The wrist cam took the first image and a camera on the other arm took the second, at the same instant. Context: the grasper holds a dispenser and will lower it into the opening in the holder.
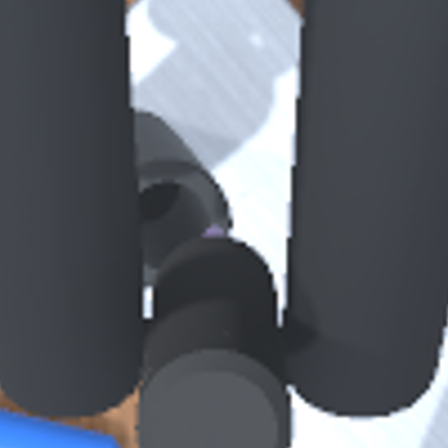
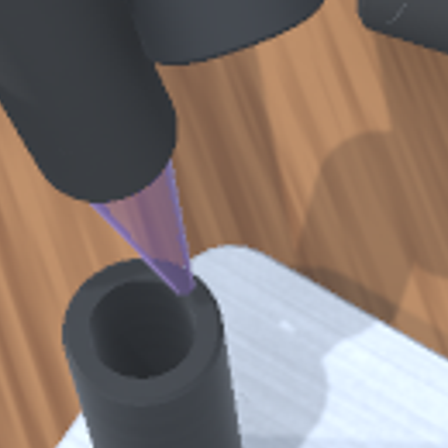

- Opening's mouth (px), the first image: (166, 226)
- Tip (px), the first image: (214, 234)
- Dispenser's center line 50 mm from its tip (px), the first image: (214, 396)
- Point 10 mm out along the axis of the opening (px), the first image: (180, 249)
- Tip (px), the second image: (184, 285)
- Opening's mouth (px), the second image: (142, 329)
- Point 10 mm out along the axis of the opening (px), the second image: (128, 265)
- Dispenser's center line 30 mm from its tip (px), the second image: (77, 81)
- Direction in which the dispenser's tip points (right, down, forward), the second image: [0.11, 0.20, 0.97]
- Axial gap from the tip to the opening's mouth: 4.7 mm
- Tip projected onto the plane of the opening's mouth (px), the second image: (189, 314)
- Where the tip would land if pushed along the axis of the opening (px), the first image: (207, 224)

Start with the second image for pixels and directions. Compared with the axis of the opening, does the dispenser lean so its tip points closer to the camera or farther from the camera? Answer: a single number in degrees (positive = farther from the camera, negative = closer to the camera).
1

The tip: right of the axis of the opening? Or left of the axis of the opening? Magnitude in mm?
Right, 3.6 mm

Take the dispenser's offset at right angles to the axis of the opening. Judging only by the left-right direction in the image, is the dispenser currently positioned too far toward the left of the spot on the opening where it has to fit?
No

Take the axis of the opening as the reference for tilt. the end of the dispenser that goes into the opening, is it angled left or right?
right

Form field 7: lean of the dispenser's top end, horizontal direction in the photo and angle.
Left, 8°

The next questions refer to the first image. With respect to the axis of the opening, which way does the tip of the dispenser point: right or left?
Right

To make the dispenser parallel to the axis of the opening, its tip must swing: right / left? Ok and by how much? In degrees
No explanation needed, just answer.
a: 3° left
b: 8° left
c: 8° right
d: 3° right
b
